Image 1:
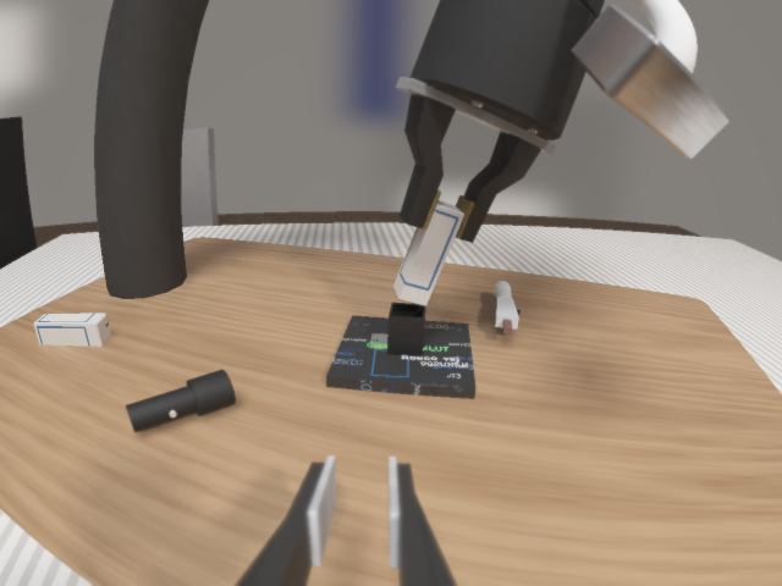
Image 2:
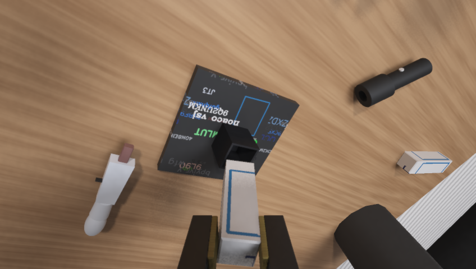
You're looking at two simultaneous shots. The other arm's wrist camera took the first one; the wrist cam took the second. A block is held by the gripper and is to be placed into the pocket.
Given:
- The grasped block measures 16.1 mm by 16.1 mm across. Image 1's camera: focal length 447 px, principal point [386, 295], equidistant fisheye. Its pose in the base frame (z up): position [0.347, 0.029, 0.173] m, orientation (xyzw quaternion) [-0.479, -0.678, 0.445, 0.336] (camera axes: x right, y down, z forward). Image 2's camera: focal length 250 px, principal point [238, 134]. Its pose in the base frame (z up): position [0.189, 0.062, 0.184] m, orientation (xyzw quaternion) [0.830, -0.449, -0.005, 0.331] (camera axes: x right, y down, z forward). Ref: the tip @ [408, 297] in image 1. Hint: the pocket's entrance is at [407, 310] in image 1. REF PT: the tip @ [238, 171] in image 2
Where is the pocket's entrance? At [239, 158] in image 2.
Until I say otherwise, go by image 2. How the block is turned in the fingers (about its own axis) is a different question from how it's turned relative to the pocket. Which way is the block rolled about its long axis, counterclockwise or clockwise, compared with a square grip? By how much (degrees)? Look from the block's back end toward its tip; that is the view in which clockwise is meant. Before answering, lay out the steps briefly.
Across its tip, its midline runs from [225, 170] to [250, 173]
Square in the fingers, that would run from [225, 171] to [250, 171]
So it's rolled about 9° clockwise
So: 9° clockwise
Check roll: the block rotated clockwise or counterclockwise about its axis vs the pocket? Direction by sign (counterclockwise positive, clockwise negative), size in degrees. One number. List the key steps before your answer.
Across its tip, its midline runs from [225, 170] to [250, 173]
Matched to the pocket, that would run from [226, 167] to [248, 175]
So it's rolled about 17° counterclockwise
So: 17
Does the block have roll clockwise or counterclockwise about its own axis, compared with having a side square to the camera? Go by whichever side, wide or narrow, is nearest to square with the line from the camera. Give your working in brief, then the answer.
Across its tip, its midline runs from [225, 170] to [250, 173]
Square to the camera, that would run from [225, 171] to [250, 171]
So it's rolled about 9° clockwise
So: clockwise
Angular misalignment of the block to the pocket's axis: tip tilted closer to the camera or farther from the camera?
farther
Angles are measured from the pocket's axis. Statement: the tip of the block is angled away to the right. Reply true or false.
true
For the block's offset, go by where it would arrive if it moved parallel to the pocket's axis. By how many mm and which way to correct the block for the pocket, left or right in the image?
4.0 mm right
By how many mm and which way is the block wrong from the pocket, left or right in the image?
4.0 mm left
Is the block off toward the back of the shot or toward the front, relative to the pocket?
Toward the back
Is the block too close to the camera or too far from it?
Too far
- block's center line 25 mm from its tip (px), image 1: [425, 256]
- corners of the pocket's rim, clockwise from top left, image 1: [393, 303], [423, 305], [422, 317], [390, 315]
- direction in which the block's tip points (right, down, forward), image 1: [-0.34, 0.87, 0.36]
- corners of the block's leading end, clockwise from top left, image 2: [227, 160], [252, 163], [247, 182], [224, 179]
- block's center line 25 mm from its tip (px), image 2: [238, 201]
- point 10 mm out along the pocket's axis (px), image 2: [244, 169]
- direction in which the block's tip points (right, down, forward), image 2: [0.00, -0.48, 0.88]
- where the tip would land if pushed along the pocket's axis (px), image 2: [235, 165]
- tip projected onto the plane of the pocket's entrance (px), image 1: [408, 306]
